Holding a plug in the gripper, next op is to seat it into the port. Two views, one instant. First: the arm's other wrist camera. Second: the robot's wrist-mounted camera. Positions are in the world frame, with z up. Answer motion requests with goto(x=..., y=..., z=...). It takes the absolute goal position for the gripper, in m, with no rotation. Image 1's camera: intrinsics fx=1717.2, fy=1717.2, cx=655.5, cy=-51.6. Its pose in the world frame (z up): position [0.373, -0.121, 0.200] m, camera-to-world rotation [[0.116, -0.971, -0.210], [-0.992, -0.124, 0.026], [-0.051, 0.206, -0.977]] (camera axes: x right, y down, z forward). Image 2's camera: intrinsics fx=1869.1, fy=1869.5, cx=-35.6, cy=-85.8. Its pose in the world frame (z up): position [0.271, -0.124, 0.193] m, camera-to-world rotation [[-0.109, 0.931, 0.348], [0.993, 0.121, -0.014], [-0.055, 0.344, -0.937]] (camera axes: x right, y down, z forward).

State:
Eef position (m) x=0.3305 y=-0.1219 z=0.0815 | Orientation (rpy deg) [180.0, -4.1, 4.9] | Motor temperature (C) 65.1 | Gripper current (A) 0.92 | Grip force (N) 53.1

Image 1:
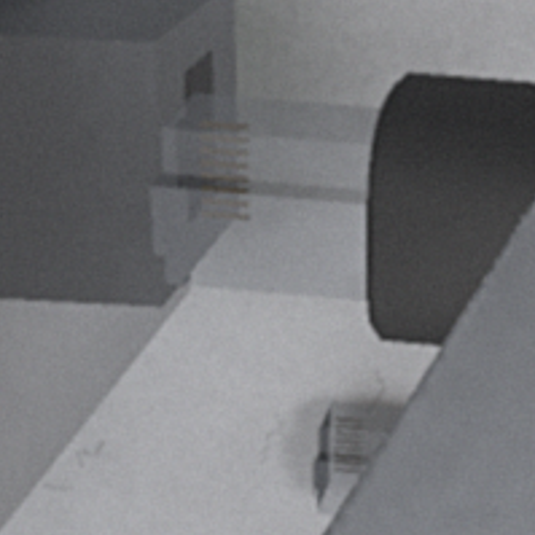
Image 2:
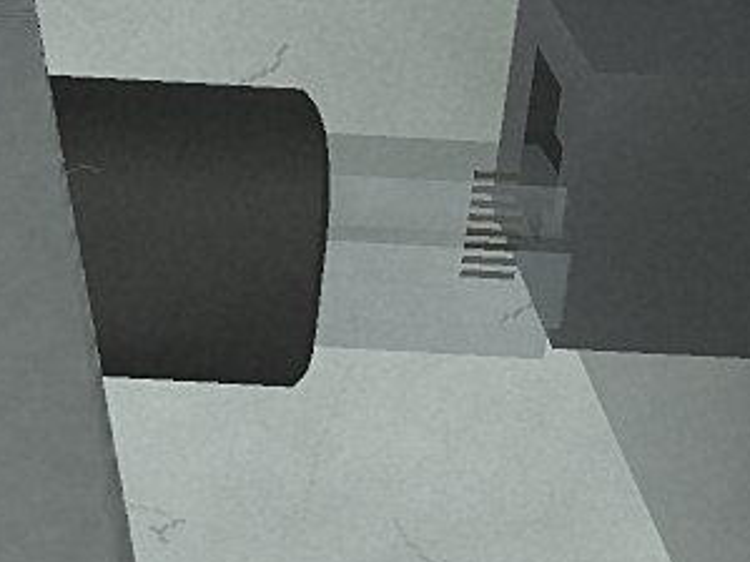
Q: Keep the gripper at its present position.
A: goto(x=0.3305, y=-0.1219, z=0.0815)
